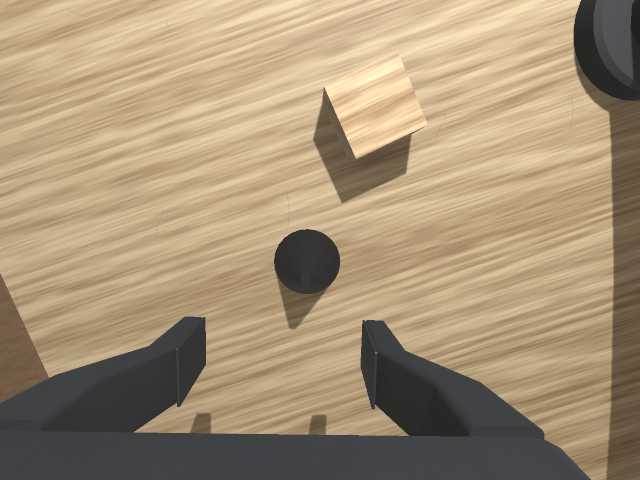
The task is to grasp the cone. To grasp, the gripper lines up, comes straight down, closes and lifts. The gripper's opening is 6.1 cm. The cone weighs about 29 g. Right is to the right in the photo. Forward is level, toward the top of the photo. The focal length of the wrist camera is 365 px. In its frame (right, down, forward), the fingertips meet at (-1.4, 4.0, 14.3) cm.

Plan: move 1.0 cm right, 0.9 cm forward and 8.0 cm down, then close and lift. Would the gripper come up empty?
No

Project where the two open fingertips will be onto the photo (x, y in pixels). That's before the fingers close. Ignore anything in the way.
(260, 272) and (360, 274)

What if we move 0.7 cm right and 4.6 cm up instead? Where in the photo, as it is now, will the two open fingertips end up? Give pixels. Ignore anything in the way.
(182, 410) and (409, 413)

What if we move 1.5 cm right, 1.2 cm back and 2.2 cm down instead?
(254, 347) and (387, 349)

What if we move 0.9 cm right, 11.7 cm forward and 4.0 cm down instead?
(241, 61) and (373, 66)
